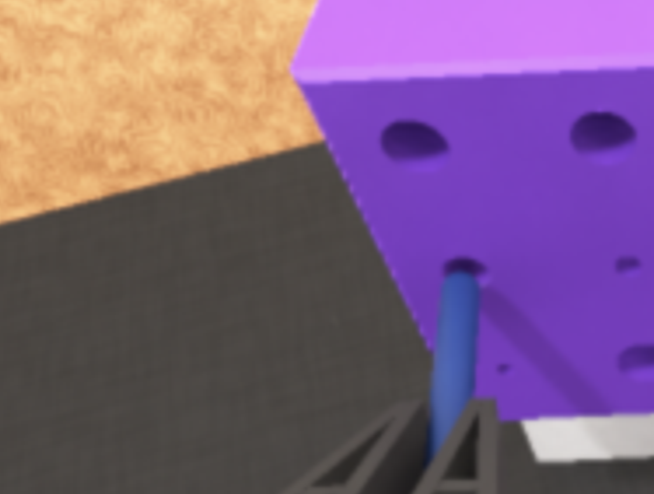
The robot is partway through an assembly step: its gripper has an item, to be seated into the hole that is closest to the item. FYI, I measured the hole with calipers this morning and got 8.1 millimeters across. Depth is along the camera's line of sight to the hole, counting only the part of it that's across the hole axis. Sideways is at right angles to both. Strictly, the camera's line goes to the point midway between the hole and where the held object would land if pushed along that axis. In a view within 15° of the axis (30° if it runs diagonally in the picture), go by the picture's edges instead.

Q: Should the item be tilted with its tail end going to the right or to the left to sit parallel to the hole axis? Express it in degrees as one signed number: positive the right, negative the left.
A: -4.6

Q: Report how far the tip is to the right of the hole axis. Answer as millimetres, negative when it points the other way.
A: -0.7

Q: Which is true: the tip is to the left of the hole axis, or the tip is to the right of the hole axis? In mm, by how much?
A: Left, 0.7 mm

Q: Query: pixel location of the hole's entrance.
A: (466, 274)

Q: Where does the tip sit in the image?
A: (462, 277)

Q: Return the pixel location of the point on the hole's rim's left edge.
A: (445, 269)

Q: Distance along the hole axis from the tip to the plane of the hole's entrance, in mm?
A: 1.5 mm

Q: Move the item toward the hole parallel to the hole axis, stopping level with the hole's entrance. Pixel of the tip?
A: (463, 271)
